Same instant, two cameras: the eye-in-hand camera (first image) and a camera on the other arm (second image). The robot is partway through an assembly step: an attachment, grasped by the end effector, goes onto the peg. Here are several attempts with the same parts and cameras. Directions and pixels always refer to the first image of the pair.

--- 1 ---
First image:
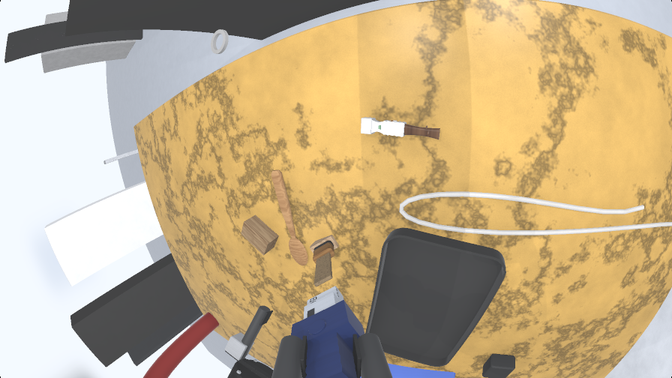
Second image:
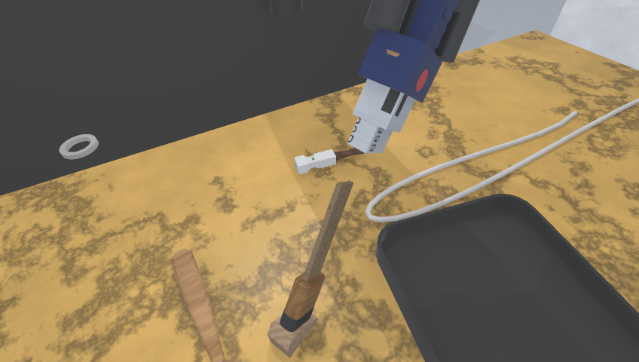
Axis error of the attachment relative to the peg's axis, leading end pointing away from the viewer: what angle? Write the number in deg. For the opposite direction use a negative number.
-3.2
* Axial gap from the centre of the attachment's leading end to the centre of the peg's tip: 20 mm

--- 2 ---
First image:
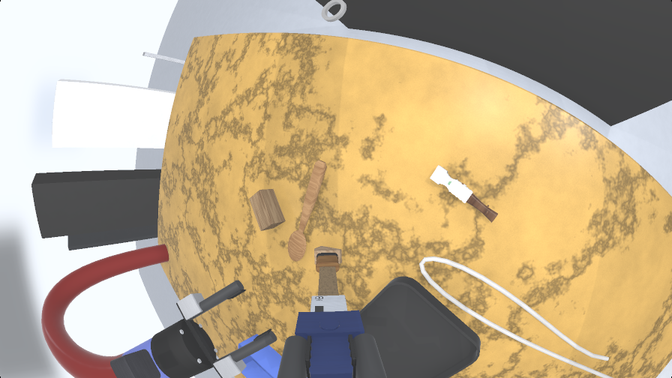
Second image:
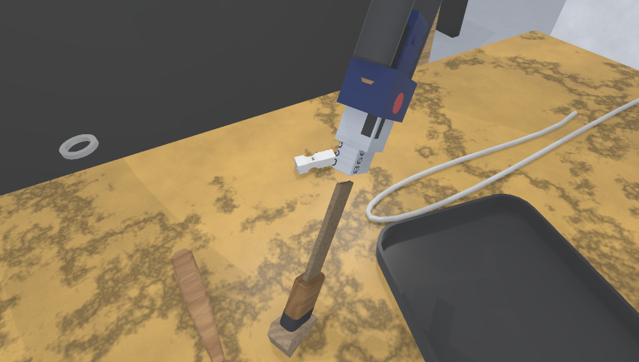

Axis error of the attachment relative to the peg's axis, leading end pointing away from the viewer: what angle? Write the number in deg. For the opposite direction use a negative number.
0.0
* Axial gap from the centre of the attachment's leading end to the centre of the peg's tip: 7 mm
